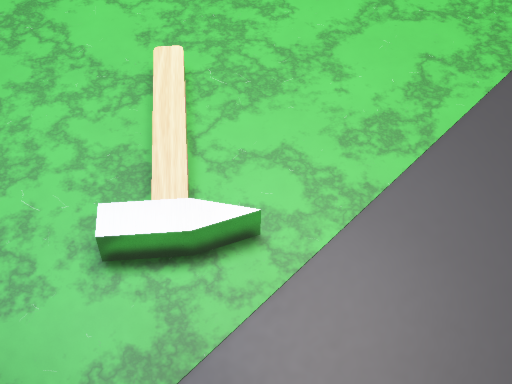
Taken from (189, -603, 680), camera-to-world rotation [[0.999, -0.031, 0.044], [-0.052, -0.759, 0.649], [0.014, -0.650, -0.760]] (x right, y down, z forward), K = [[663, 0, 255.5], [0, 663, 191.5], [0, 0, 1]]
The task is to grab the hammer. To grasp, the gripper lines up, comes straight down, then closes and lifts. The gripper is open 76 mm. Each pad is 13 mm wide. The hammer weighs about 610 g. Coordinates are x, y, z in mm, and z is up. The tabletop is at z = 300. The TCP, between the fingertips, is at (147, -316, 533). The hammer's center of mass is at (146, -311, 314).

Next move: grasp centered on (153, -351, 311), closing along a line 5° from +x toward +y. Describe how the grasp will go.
The fingers miss it, and close on air.
